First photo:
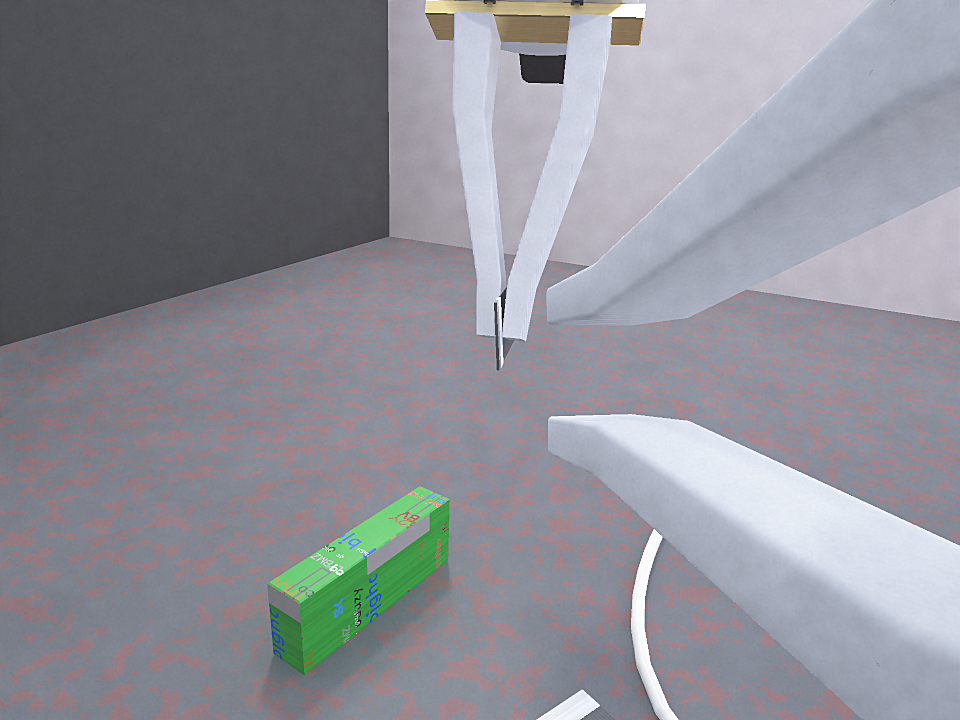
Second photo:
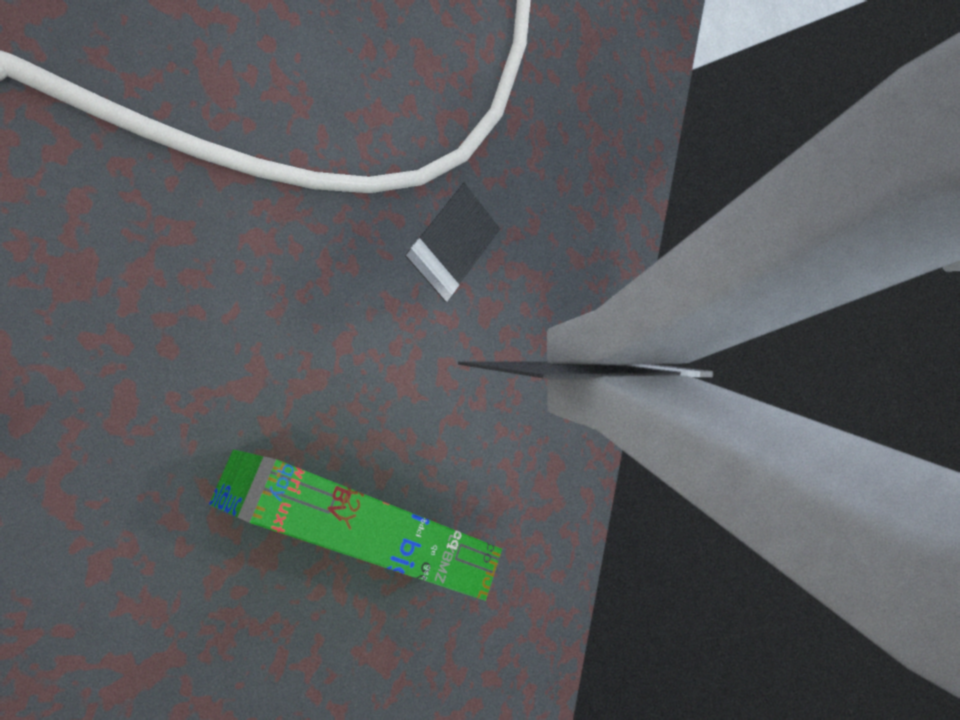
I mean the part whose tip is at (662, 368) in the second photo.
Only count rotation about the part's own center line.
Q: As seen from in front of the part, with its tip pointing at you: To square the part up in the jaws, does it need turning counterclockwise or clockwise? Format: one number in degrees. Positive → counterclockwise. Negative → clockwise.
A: -6

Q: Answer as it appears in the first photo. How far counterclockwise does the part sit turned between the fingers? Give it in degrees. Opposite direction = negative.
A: 6

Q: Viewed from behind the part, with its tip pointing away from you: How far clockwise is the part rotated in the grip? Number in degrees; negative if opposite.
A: 6

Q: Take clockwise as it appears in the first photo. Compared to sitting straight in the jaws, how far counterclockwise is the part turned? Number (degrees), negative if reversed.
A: 6
